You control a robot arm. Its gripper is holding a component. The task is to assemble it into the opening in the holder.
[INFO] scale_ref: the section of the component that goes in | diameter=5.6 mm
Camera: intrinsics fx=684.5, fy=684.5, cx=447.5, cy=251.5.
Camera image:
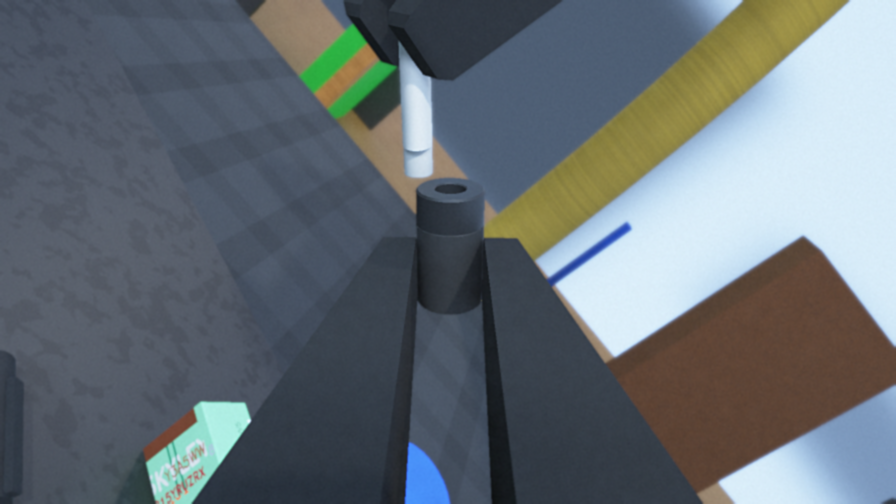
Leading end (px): (418, 173)
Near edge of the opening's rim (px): (450, 193)
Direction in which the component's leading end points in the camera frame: [0.01, 0.92, 0.40]
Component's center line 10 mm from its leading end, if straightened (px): (417, 124)

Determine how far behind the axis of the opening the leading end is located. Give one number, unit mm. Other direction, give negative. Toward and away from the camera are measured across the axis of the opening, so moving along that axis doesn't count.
7.8

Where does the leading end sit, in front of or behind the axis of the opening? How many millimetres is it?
Behind, 7.8 mm
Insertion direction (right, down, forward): [-0.01, 0.91, 0.42]
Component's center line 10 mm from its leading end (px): (416, 124)

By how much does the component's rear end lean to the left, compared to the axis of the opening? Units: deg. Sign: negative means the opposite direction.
1
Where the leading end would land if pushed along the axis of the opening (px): (418, 174)

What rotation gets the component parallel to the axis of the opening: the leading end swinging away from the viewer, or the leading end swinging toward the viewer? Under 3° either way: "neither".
neither
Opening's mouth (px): (450, 188)

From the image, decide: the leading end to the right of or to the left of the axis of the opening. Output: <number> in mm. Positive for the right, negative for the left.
-6.2

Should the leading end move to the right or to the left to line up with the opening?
Right
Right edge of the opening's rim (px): (466, 188)
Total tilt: 2°
